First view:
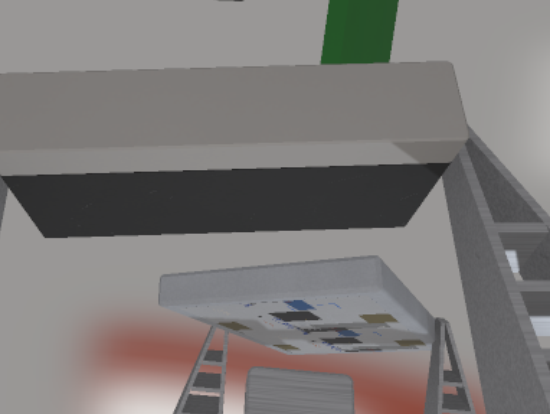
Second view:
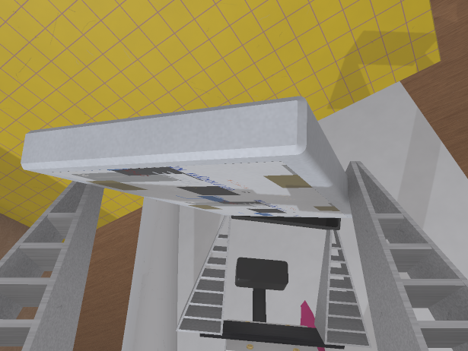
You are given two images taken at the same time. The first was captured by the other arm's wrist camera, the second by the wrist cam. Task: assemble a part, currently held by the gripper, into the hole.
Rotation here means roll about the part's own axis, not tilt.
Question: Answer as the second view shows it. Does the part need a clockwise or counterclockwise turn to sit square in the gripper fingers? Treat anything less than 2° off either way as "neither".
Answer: Counterclockwise
